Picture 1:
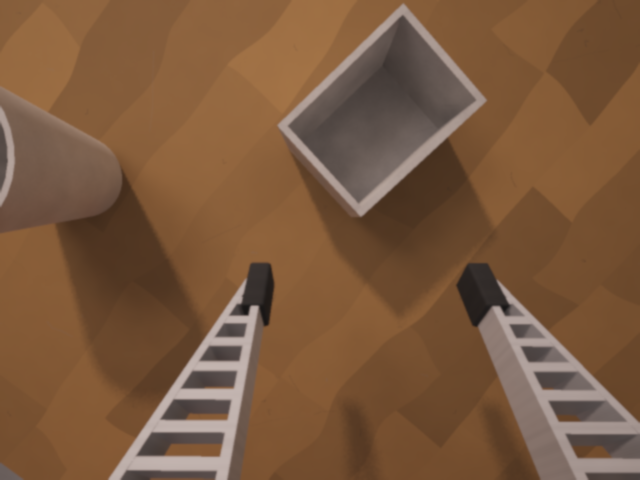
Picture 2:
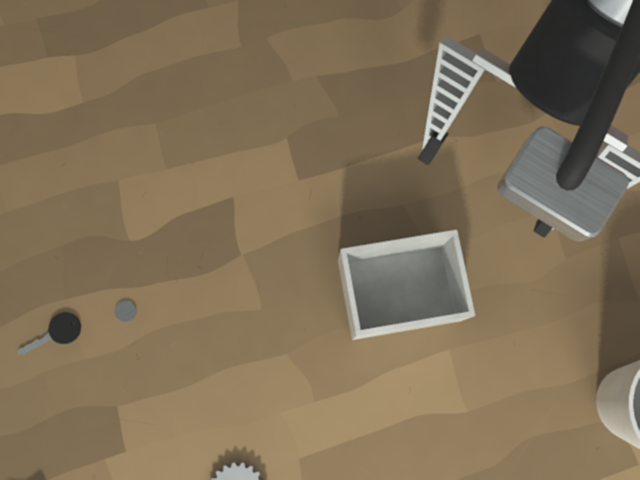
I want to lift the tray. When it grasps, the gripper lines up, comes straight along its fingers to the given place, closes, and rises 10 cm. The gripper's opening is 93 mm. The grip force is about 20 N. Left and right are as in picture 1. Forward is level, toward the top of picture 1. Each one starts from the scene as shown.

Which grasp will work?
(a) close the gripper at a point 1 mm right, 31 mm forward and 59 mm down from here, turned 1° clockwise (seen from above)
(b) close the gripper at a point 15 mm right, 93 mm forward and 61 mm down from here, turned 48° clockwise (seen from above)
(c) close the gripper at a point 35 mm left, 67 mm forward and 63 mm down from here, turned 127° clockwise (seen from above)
(b)

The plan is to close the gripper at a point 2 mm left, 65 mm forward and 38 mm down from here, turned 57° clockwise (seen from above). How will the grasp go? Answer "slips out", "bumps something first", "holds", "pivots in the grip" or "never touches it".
holds

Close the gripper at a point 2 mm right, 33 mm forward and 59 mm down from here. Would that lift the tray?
No
